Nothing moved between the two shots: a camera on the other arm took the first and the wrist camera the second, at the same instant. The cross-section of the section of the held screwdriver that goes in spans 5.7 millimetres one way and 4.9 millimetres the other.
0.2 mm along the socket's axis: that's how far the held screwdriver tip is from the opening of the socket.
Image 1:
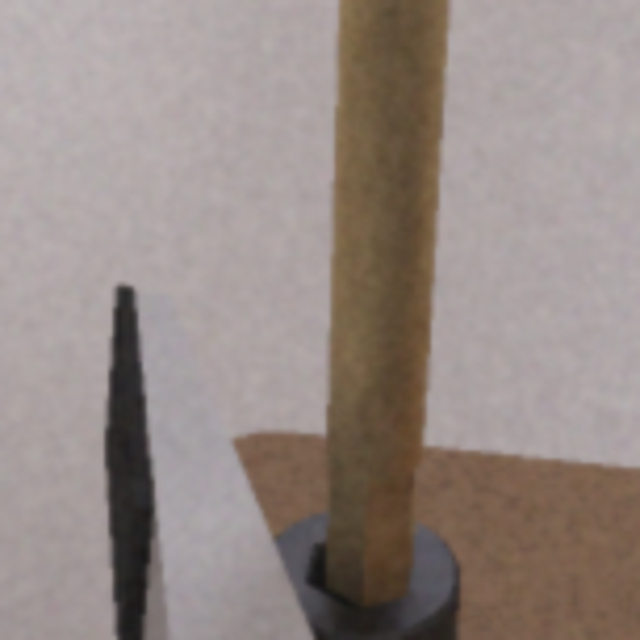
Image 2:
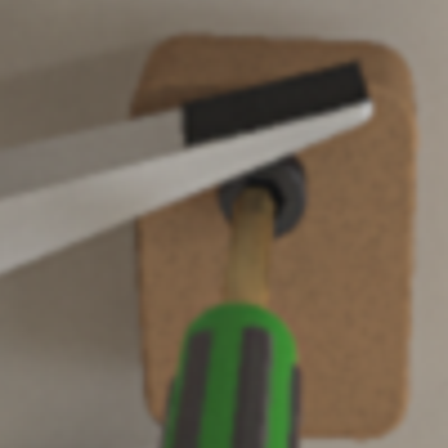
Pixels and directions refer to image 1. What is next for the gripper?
Move the held screwdriver 1 mm left and 1 mm to the far side. Then slide it straight in.
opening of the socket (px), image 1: (359, 569)
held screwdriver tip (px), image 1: (369, 580)
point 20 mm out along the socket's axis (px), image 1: (368, 299)
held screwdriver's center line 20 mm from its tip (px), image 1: (381, 307)
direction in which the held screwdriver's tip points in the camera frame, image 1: [0.01, 0.79, 0.62]
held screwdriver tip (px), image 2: (254, 204)
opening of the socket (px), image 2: (262, 199)
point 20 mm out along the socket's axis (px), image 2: (255, 254)
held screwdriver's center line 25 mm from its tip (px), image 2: (247, 275)
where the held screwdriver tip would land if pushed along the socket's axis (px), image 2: (254, 204)
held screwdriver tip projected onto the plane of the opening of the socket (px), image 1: (369, 582)
